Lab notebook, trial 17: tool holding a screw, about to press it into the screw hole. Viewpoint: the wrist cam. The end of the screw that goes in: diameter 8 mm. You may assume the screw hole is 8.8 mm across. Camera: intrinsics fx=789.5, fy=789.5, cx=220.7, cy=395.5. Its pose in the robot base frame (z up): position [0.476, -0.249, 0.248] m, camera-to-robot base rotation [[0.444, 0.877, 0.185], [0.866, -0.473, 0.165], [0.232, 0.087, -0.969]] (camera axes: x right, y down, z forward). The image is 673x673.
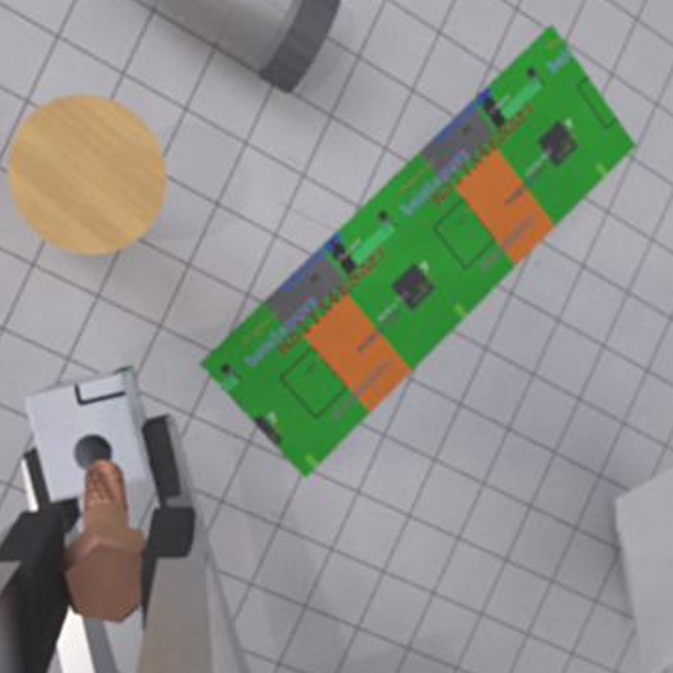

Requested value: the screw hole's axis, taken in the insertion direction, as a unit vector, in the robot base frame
[0.08, 0.21, -0.98]
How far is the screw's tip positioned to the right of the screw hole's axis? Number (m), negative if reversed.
0.0048
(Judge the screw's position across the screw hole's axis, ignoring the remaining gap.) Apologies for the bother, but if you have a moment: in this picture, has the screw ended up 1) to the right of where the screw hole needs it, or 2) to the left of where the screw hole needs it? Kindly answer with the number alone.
1
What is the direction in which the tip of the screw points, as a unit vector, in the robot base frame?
[-0.08, 0.13, -0.99]
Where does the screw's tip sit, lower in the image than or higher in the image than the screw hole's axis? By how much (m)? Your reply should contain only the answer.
lower, 0.0016 m
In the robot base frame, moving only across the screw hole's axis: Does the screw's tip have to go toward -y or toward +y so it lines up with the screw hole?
-y
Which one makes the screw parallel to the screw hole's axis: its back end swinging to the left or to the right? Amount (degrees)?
left, 8°
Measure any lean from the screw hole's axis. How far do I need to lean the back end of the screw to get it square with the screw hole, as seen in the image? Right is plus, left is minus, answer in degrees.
-8°
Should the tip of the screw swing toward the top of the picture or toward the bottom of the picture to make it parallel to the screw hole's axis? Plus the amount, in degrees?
down, 6°
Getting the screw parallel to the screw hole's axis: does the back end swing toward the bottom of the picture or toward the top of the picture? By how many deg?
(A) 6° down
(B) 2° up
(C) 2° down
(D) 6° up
D
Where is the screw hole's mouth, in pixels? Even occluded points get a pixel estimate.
(93, 453)
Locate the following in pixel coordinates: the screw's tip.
(104, 477)
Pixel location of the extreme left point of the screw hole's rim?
(73, 453)
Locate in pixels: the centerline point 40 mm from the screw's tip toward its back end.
(107, 560)
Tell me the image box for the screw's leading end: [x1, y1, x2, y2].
[85, 459, 123, 495]
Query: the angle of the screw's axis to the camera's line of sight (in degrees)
18°
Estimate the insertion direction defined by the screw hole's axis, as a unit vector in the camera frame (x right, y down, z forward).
[-0.01, -0.12, 0.99]
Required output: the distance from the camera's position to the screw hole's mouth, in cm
17.8 cm
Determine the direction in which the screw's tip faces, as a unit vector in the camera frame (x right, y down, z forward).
[-0.16, -0.22, 0.96]
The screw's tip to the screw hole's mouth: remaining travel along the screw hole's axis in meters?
Can't tell exactly when looking along the axis: about 0.0020 to 0.0210 m. A side view would settle it.
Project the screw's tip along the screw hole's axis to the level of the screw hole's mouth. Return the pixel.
(114, 460)
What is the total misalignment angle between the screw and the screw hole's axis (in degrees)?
10°
